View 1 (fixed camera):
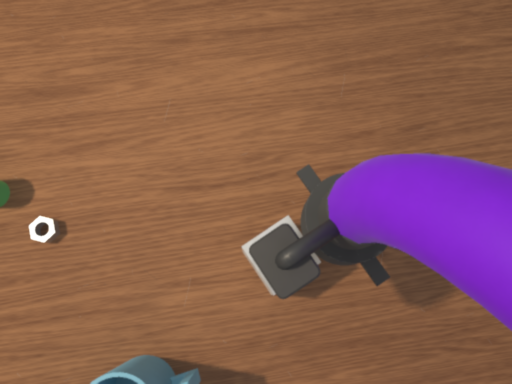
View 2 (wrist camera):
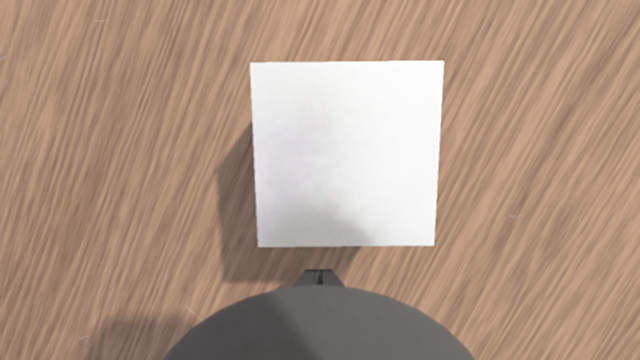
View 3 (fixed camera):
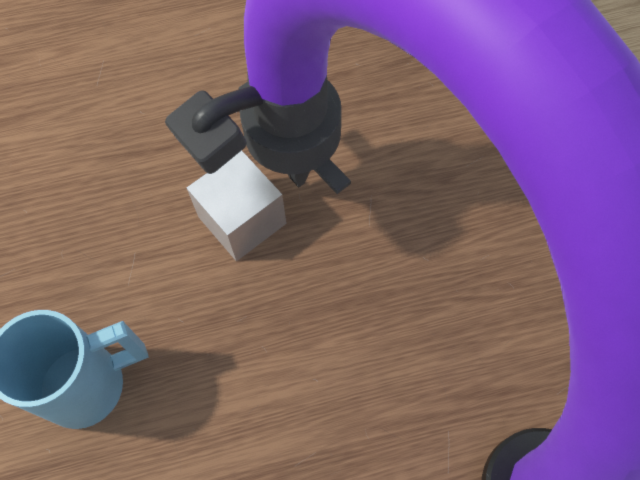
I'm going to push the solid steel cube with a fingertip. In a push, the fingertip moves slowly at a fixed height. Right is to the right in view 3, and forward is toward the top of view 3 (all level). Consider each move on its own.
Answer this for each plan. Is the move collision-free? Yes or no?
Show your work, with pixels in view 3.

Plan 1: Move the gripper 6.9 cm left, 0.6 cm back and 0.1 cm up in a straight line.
Path of the gripper's tip: (297, 182) to (220, 187)
Height above the table: 1.6 cm to 1.7 cm
After 2.4 cm, a finger hits the solid steel cube at (266, 178).
Answer: No

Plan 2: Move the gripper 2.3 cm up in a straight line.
Path of the gripper's tip: (297, 182) to (296, 169)
Height above the table: 1.6 cm to 3.9 cm
Nothing is in the way.
Answer: Yes

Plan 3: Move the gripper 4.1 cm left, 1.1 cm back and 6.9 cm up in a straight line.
Path of the gripper's tip: (297, 182) to (242, 154)
Height above the table: 1.6 cm to 8.5 cm
Nothing is in the way.
Answer: Yes
